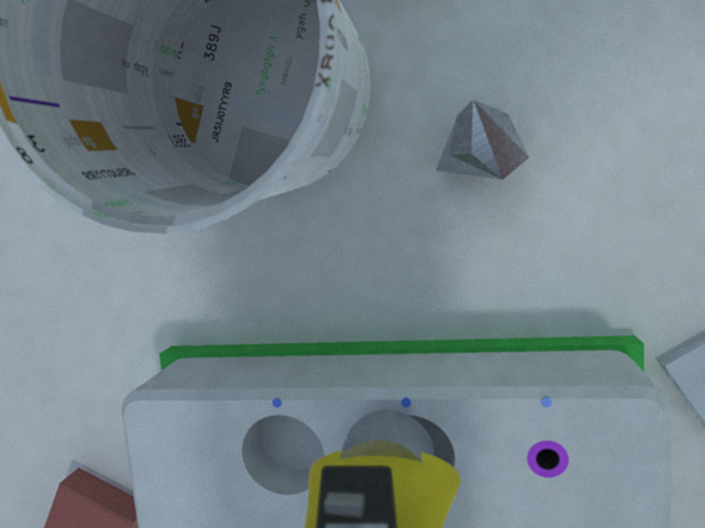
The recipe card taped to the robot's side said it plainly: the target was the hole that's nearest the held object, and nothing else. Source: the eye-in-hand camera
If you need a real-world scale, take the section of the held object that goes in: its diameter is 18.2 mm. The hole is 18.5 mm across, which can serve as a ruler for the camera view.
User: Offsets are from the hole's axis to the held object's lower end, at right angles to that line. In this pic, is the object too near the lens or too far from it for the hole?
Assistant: Too near

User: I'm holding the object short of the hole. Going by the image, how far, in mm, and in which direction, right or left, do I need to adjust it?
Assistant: 4.3 mm, right

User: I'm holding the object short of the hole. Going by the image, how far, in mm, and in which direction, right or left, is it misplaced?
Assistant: 4.3 mm, left

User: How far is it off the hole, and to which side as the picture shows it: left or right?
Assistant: 4.3 mm to the left
